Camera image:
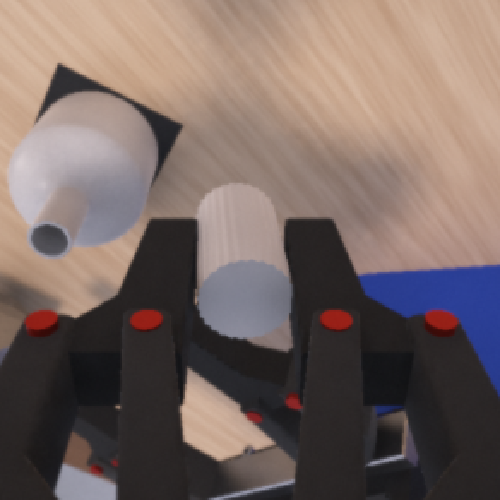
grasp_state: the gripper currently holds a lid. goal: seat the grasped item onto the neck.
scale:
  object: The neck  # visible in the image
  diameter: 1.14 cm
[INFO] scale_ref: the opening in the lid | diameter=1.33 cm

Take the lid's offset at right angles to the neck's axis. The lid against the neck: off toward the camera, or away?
toward the camera
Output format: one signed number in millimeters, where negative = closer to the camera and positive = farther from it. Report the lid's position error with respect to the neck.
-31.3
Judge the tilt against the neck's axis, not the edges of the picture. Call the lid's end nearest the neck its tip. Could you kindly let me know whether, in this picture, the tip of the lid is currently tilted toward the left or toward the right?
The tip is tilted toward the left.
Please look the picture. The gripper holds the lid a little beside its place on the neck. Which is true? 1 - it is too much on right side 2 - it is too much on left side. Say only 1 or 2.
1
